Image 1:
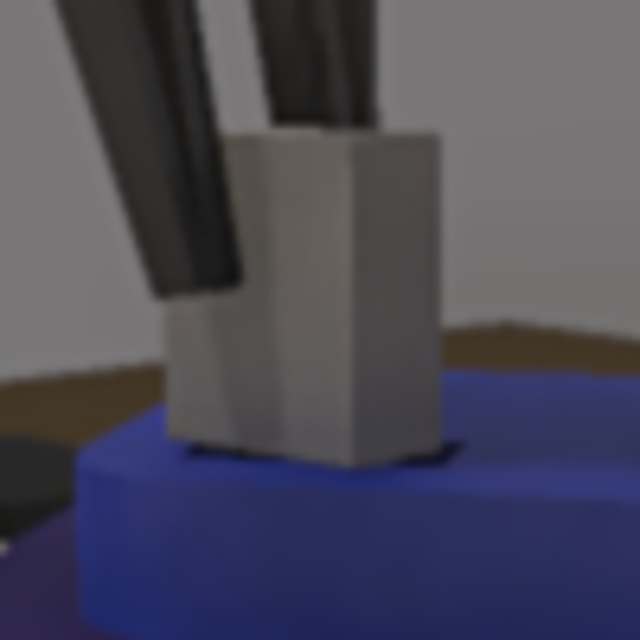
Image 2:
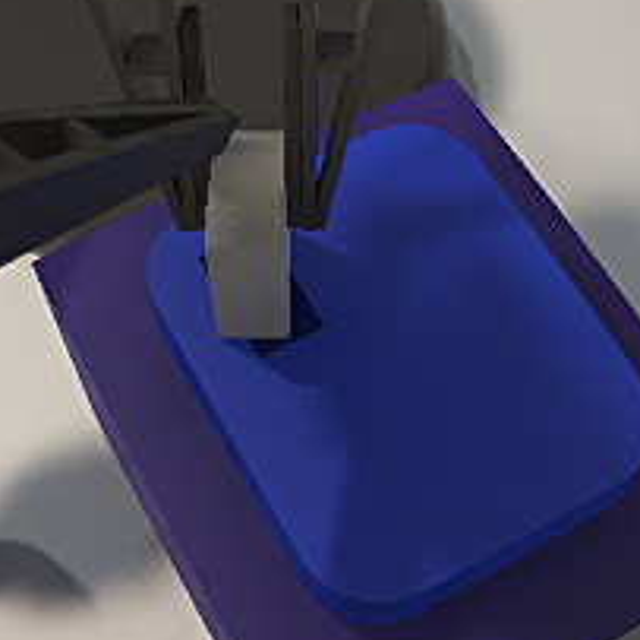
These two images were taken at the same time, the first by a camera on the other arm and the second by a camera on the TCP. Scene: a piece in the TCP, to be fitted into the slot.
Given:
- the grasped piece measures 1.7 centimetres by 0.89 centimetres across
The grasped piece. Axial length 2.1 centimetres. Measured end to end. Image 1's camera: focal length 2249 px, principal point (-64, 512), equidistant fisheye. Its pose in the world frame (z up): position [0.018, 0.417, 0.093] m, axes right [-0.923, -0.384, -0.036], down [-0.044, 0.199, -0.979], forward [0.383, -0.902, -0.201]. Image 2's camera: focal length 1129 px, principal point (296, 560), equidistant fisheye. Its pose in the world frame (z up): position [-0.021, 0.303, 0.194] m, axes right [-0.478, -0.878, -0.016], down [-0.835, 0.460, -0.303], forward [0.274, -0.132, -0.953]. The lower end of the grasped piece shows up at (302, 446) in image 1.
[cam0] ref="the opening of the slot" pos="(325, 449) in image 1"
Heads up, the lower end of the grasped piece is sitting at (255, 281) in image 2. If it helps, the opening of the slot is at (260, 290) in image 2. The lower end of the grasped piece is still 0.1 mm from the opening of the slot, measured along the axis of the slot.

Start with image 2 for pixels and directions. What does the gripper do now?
Turn the piece 29° counterclockwise, as seen from its tail end. Shift the piece 0.6 mm right and 1.5 mm toward the camera. Then slide it straight in.
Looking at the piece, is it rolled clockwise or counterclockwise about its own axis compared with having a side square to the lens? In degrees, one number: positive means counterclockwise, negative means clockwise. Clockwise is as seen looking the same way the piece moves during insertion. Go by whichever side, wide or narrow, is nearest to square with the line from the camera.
-6
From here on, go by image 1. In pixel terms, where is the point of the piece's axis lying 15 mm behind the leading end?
(299, 222)
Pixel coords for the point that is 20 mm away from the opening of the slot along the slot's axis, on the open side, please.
(321, 148)
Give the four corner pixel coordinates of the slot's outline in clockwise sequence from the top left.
(178, 457), (217, 432), (467, 441), (443, 467)
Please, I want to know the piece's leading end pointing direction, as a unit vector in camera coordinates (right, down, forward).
[0.04, 0.98, 0.20]
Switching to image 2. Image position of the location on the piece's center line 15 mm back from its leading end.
(249, 215)
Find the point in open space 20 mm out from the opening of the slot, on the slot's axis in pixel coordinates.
(253, 201)
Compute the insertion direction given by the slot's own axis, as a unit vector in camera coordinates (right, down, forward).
[0.02, 0.30, 0.95]
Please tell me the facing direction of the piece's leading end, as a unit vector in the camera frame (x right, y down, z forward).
[0.02, 0.30, 0.95]
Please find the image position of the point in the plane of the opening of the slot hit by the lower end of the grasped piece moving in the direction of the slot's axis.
(255, 281)
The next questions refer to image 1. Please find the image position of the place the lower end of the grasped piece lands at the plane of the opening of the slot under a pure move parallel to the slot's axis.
(302, 448)
